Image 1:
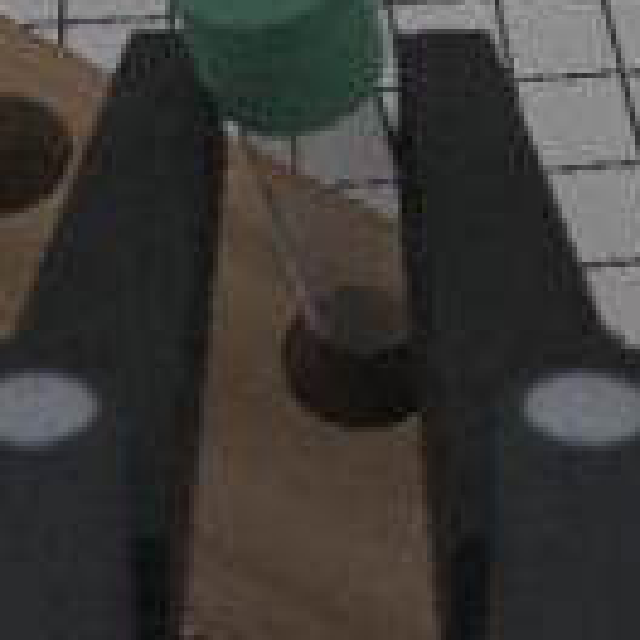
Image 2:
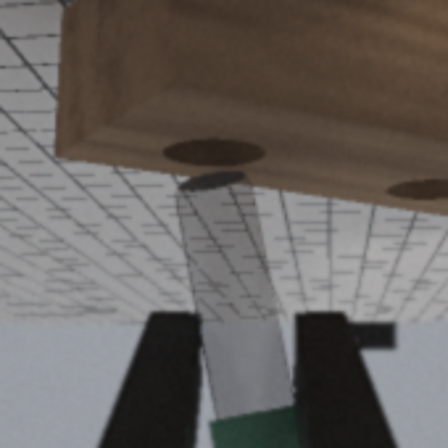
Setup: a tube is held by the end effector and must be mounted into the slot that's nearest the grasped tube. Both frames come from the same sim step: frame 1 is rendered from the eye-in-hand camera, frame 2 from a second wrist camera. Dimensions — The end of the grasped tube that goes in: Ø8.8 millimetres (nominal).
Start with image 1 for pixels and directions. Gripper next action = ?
Tilt the tube's tail end 11 degrees right, pivoting on its leading end. Move the tube 3.0 mm towards the camera. Then guide it straight in.
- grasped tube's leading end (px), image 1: [369, 301]
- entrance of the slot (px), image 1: [364, 356]
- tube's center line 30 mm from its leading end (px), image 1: [281, 18]
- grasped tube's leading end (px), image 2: [211, 181]
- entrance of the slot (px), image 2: [214, 153]
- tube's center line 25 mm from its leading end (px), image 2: [253, 402]
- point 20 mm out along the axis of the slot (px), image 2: [213, 335]
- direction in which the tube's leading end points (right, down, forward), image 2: [-0.19, -0.97, 0.15]
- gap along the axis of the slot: 2.5 mm
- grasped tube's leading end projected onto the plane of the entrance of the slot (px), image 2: [212, 160]
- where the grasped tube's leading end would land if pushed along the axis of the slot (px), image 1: [368, 319]
